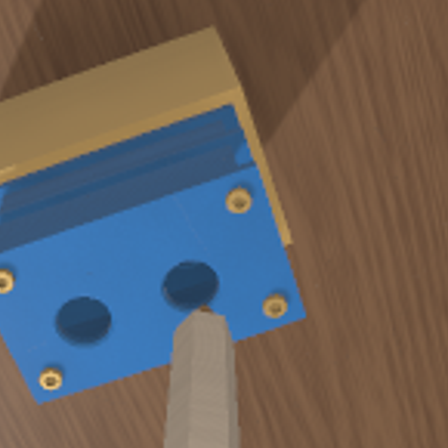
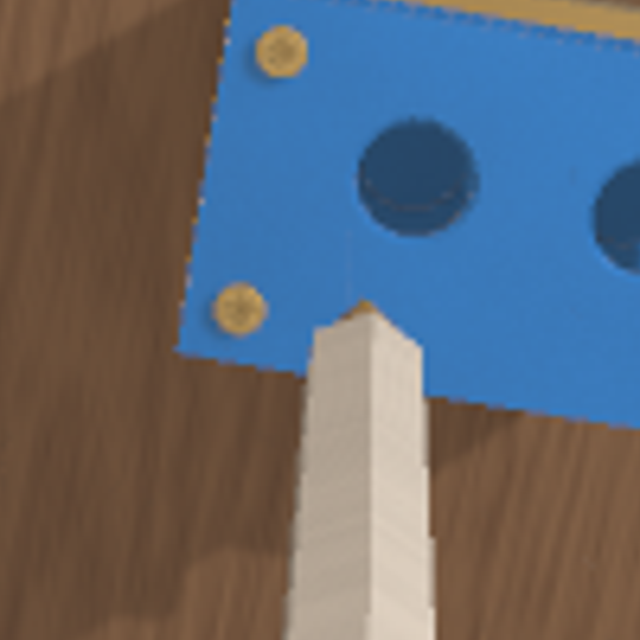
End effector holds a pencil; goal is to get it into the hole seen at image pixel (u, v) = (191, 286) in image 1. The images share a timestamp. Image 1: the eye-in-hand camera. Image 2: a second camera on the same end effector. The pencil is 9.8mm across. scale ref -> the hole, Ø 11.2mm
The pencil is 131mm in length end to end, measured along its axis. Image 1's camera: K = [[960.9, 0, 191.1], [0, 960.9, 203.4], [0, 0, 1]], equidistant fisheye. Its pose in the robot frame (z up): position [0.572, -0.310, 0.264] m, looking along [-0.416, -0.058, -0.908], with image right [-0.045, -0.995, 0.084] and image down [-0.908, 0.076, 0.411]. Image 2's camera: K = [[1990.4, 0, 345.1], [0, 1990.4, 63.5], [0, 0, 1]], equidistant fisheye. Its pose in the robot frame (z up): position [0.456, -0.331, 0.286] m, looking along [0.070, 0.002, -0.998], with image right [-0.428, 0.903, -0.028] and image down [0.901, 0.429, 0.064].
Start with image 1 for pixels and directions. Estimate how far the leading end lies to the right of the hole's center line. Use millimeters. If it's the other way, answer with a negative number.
+2
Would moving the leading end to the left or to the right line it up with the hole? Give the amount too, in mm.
2 mm left
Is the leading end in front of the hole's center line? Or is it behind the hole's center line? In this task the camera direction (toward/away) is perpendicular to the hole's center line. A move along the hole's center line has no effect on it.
In front
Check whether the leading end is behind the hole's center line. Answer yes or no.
No
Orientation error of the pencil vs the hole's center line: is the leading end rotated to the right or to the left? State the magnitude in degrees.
4 degrees right
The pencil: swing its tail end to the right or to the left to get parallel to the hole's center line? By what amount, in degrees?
4 degrees right
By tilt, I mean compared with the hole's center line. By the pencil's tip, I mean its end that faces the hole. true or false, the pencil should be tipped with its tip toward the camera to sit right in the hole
true
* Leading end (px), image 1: (204, 306)
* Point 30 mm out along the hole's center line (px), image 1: (206, 370)
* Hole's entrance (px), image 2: (414, 181)
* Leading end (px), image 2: (364, 304)
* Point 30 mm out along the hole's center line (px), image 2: (416, 226)
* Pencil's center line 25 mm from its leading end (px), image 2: (361, 429)
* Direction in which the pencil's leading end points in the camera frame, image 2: [0.02, -0.26, 0.97]
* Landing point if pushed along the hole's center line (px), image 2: (368, 260)
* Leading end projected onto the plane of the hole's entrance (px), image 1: (193, 247)
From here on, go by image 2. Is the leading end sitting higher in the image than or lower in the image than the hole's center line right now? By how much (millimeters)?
8 mm lower
